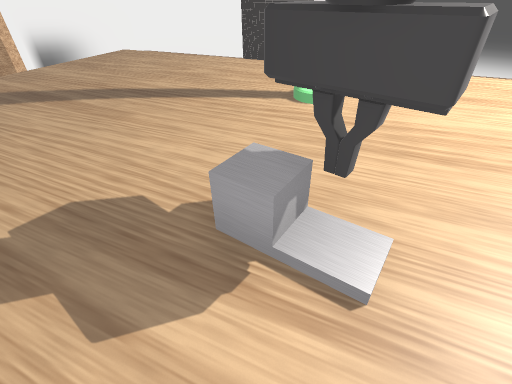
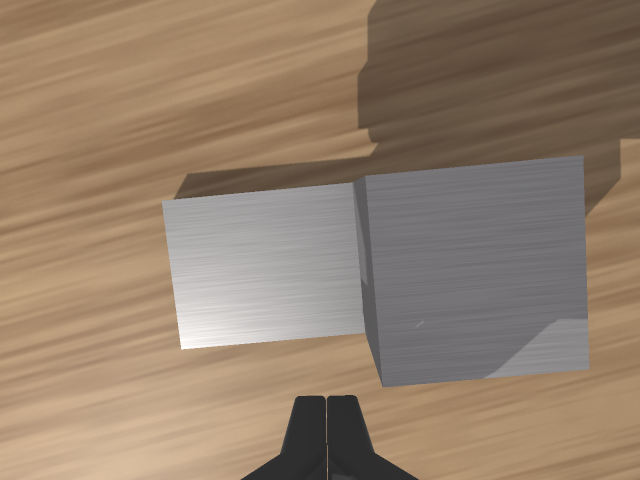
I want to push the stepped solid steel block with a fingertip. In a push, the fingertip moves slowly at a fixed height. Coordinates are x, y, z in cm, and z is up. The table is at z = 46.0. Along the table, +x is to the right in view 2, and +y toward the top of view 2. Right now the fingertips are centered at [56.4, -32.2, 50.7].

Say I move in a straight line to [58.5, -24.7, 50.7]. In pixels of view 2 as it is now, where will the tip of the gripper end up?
[399, 176]

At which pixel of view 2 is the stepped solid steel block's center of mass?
[406, 260]

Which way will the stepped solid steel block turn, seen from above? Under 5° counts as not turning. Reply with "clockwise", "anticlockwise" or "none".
clockwise
